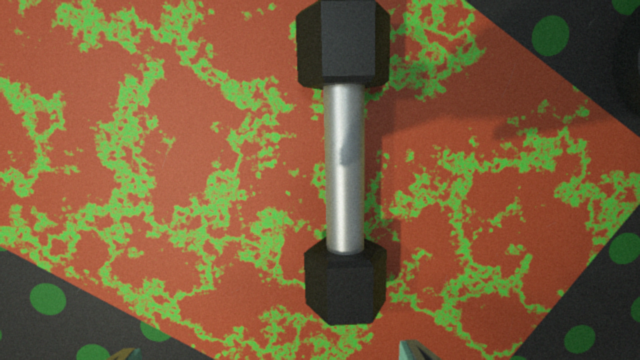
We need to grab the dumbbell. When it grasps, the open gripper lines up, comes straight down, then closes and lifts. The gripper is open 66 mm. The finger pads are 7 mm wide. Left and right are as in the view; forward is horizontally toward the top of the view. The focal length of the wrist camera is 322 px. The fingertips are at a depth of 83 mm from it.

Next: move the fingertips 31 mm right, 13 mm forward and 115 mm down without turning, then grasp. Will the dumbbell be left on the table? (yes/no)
yes
